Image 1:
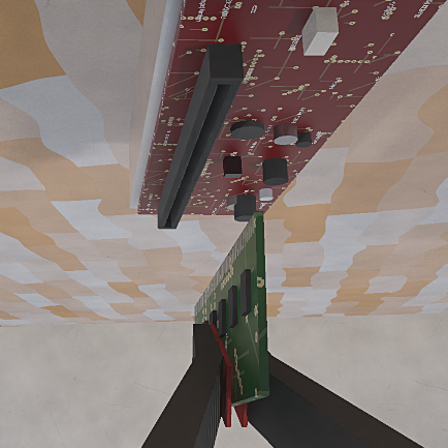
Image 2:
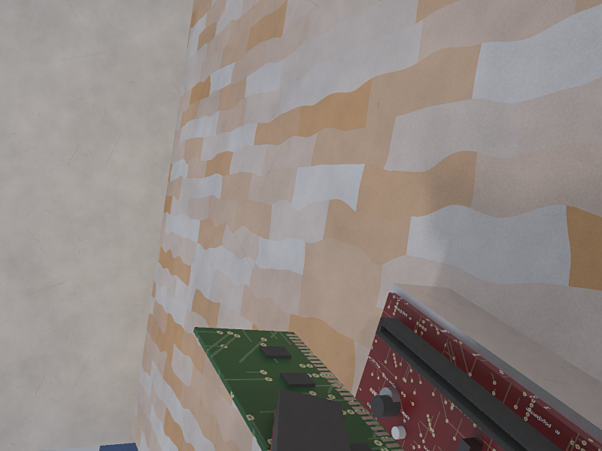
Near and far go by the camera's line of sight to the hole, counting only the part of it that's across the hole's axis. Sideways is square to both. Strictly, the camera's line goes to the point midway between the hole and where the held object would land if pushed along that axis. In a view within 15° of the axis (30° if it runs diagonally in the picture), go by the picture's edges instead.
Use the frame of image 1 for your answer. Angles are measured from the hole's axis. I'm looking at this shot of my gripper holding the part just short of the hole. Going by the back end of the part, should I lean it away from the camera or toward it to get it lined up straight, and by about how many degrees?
Away from the camera, 2.6°
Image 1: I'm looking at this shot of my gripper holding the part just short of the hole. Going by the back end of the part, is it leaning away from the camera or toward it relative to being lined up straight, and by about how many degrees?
Toward the camera, 2.6°
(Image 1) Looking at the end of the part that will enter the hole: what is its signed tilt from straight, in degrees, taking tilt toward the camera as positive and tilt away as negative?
-2.6°
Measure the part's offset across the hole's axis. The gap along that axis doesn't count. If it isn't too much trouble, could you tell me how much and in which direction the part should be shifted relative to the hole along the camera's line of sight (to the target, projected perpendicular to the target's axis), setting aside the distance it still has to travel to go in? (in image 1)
15.6 mm toward the camera
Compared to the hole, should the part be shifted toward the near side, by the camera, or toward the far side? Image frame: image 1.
Toward the near side, 15.6 mm.
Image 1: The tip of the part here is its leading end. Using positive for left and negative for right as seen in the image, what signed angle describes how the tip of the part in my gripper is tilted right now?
-2.1°
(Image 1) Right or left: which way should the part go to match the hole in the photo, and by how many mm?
Left, 6.8 mm
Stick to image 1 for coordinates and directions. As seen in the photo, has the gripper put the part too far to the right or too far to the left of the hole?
It has put it too far to the right.
